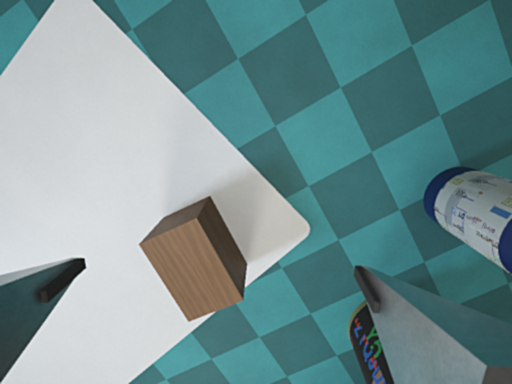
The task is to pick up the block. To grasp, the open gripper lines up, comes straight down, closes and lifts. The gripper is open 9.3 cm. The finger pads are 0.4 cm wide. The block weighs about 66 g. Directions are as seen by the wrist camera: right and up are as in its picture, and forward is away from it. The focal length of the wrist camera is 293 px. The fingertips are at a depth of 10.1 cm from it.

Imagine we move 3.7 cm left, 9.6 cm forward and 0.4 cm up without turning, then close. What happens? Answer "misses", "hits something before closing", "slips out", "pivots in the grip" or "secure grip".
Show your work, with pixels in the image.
Open fingertips: (114, 222) and (251, 225)
Their height above the table: 2.1 cm
Way in: clear.
The fingers overlap it by 2.4 cm from their tips.
Width at the pads: 4.3 cm
Once gripped, the pads press on it about 25° from head-on.
Weight: about 66 g
Center of mass: (199, 255), 2.5 cm horizontally from the middle of where it's gripped
The pads can hold that.
Answer: secure grip

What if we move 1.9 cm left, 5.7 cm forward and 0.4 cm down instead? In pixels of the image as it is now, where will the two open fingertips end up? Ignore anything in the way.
(111, 245) and (282, 250)

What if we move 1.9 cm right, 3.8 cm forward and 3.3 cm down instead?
(172, 312) and (368, 318)

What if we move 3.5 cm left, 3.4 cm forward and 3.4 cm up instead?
(53, 171) and (252, 175)

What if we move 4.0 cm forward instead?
(133, 242) and (326, 248)

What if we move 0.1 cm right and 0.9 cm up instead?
(90, 238) and (358, 245)

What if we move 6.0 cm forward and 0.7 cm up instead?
(149, 224) and (317, 228)

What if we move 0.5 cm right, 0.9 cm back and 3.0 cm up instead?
(84, 174) and (379, 180)
